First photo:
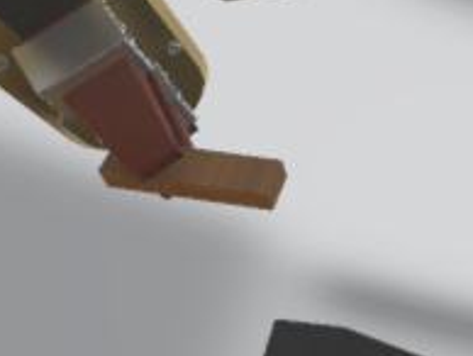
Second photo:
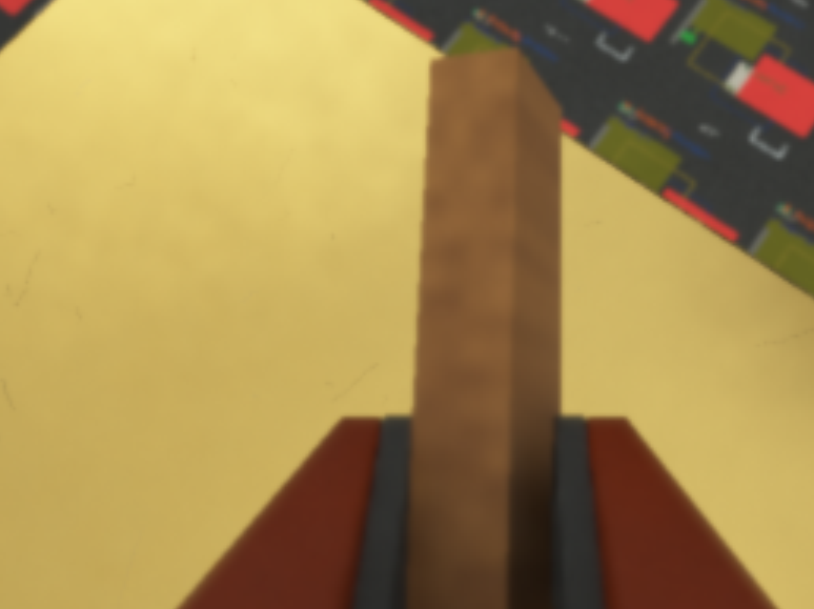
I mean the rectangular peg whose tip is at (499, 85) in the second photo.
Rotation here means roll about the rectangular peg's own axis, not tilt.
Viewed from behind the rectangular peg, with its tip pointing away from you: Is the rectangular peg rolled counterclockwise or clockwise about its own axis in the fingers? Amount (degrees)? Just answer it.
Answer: 19° counterclockwise

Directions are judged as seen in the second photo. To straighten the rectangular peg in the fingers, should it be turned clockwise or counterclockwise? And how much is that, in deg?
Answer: 19° clockwise

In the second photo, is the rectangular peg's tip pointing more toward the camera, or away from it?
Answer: away
